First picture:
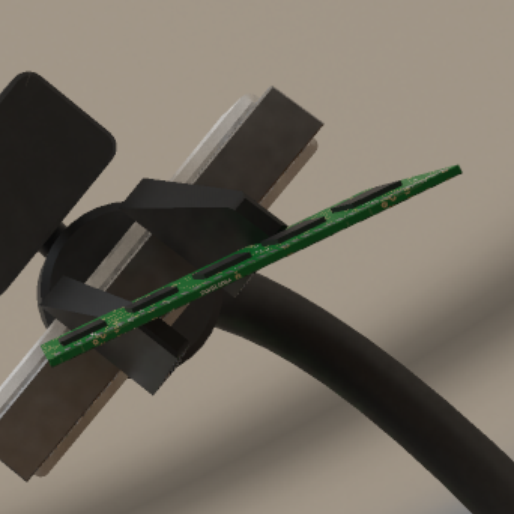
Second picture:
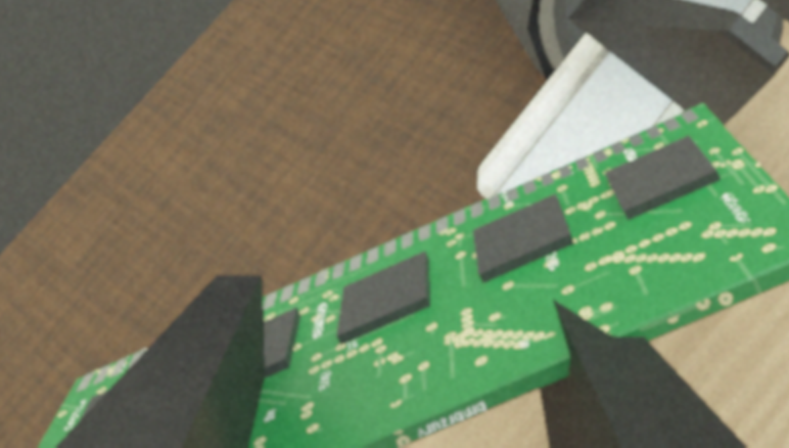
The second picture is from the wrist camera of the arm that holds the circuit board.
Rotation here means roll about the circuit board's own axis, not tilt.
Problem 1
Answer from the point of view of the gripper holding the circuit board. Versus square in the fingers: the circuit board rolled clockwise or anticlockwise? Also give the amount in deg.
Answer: anticlockwise, 25 degrees
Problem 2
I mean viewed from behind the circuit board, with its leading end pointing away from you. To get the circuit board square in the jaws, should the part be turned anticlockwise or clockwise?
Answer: clockwise
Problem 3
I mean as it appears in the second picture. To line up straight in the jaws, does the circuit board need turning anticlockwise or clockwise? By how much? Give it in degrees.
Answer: clockwise, 25 degrees
